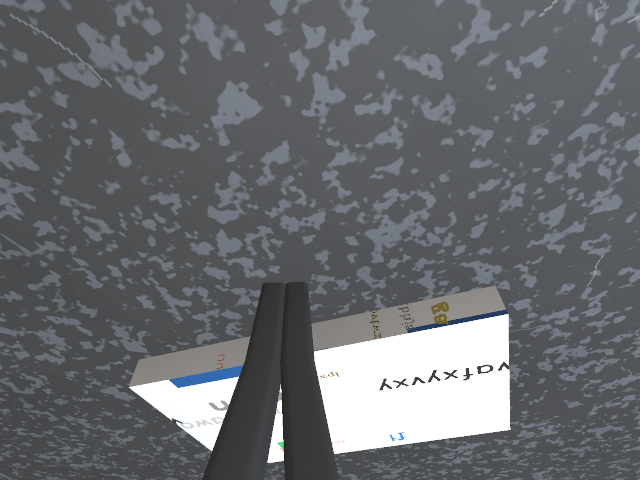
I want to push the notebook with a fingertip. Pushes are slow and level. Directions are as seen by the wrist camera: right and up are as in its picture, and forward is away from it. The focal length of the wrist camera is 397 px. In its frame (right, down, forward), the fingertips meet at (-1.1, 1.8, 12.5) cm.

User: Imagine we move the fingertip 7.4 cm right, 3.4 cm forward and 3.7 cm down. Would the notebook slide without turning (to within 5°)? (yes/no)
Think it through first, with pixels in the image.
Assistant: The push goes from (286, 295) to (478, 377).
In the image, it goes mostly right.
The center of mass is at (335, 396).
The push's line passes above the center of mass.
Pushing right, above the center of mass, turns it clockwise.
Answer: no

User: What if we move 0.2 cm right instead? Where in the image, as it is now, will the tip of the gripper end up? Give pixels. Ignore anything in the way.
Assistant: (293, 295)

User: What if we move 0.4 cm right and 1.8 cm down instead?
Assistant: (298, 352)

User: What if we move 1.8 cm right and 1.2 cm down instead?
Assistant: (344, 334)
